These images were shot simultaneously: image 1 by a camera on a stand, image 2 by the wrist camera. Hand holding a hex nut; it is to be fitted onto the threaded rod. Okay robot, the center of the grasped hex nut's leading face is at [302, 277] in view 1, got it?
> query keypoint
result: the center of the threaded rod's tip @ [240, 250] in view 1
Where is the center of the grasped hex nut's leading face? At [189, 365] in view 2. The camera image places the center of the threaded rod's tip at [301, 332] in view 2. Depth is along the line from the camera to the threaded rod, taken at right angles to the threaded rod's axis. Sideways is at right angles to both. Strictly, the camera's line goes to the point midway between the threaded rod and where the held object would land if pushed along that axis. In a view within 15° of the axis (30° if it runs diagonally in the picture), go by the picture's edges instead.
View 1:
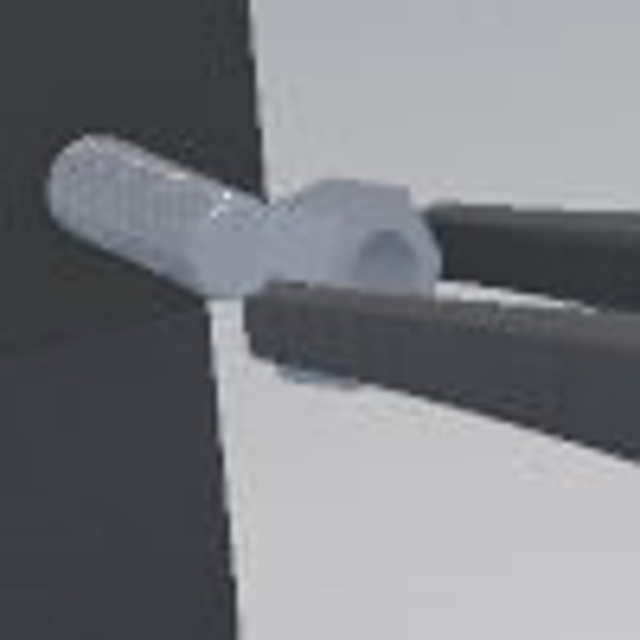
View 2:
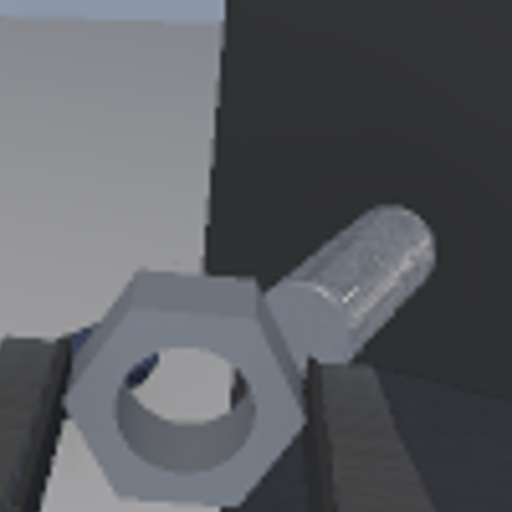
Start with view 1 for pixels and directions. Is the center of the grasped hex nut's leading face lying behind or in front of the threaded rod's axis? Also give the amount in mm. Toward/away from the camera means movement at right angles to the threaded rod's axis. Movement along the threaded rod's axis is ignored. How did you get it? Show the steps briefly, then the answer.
View 1: leading end at [302, 277], threaded rod at [240, 250]
View 2: leading end at [189, 365], threaded rod at [301, 332]
Let g be the gap along the axis, d the offset away from view 1's camera, and s the offset downward in view 1
s ≈ -0.1 mm
In view 1 it looks 7.1 mm out along the axis: 0.54 g + 0.84 d = 7.1
In view 2 it looks -5.1 mm across the axis (down is positive): 1.0 d + 0.05 s = -5.1
Solving: g = 21.1 mm, d = -5.1 mm
Answer: 5.1 mm in front
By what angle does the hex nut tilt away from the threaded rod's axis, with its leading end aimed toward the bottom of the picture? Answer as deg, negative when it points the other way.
13
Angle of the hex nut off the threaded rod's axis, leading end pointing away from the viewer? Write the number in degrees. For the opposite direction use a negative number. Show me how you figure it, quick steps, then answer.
If it were straight, the hex nut would be seen about 34° from end-on
It's seen about 54° from end-on
Its tail end leans 54 - 34 = 20° away from the viewer, so its leading end points toward the viewer
Answer: -20
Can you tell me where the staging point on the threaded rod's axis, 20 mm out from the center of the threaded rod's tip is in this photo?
[334, 293]
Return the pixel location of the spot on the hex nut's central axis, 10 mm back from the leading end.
[380, 289]
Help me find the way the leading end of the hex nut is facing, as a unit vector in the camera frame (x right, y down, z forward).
[-0.88, -0.12, 0.46]
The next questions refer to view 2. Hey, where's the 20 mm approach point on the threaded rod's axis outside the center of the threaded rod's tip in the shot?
[229, 399]
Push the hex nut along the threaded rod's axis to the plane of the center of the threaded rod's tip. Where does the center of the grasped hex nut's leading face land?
[270, 299]
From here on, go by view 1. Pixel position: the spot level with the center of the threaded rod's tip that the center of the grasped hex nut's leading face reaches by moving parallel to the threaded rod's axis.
[204, 233]
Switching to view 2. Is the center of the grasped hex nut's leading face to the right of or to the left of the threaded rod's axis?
left
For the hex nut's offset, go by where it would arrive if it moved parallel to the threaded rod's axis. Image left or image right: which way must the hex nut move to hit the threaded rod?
Image right
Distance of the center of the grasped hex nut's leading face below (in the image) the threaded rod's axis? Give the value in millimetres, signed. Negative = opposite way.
-3.3
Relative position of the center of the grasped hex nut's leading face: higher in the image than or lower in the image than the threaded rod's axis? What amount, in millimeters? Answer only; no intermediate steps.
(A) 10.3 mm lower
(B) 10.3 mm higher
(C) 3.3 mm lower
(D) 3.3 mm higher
D
